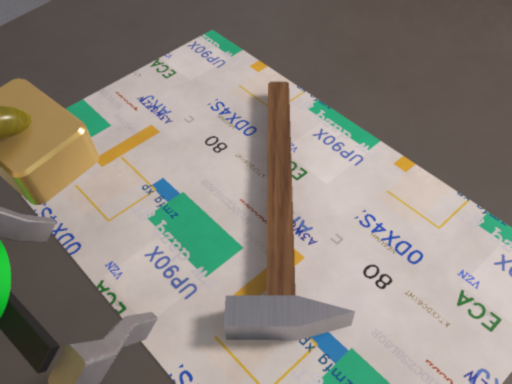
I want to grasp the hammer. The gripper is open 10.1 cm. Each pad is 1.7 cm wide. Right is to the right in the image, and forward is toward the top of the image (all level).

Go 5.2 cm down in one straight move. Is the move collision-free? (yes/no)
no
